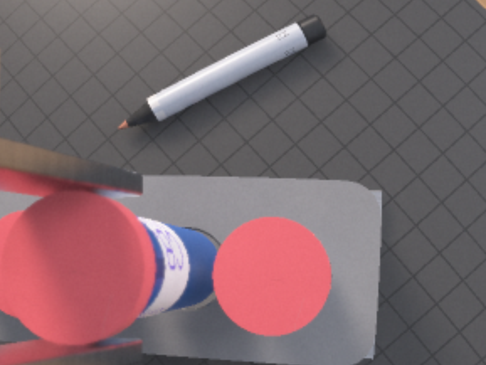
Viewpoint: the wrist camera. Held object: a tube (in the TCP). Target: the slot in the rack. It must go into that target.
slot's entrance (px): (187, 269)
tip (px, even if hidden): (183, 267)
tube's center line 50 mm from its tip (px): (132, 267)
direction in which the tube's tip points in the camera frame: [0.27, -0.04, 0.96]
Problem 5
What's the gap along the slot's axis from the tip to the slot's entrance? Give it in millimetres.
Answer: Unclear from nearly end-on: probably 2 to 24 mm. A look from the side would help.
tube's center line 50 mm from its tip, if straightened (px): (132, 267)
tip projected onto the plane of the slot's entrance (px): (189, 267)
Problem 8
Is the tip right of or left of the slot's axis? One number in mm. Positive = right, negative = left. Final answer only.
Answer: 1
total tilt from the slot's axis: 0.0°
